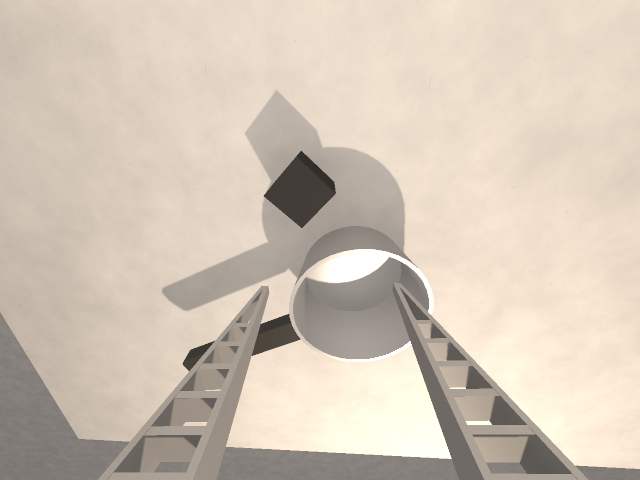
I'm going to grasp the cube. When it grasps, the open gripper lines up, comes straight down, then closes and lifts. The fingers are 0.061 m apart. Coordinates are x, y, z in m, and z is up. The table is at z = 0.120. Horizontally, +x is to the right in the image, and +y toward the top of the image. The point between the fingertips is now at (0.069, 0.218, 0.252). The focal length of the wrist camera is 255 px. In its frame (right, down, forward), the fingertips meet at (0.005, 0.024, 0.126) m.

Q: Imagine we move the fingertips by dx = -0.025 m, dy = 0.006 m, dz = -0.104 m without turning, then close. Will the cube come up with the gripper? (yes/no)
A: no

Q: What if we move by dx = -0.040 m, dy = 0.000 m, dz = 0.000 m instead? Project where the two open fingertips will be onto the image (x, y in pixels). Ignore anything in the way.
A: (188, 288) and (310, 285)

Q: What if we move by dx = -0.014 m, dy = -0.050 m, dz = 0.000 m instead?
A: (252, 359) and (357, 357)
